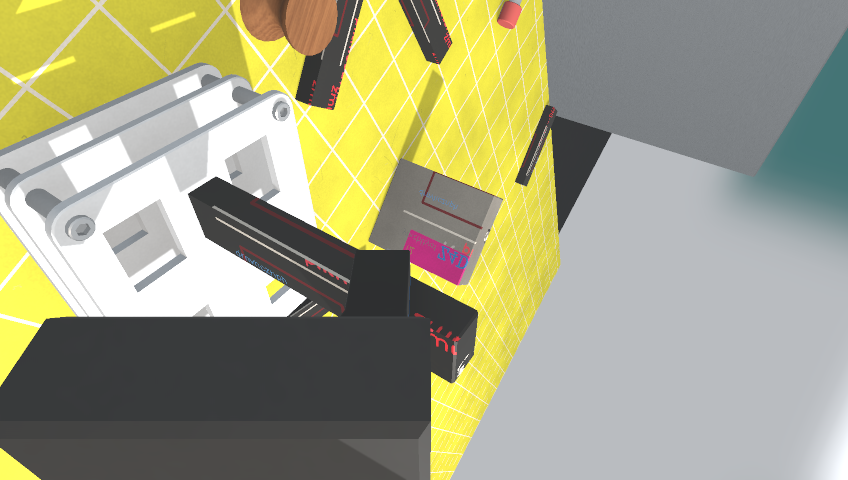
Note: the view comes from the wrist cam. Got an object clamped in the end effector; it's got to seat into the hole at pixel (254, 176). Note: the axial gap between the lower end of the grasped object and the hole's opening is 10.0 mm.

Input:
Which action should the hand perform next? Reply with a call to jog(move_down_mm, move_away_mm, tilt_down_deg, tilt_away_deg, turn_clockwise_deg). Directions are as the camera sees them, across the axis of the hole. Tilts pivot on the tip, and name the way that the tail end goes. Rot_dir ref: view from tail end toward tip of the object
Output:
jog(-12.9, 19.2, 0, 0, 0)
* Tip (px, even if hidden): (209, 206)
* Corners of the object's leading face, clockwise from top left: (188, 193), (213, 177), (228, 218), (205, 234)
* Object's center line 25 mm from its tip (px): (279, 245)
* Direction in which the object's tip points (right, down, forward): [-0.83, -0.38, 0.41]
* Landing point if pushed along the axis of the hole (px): (184, 193)
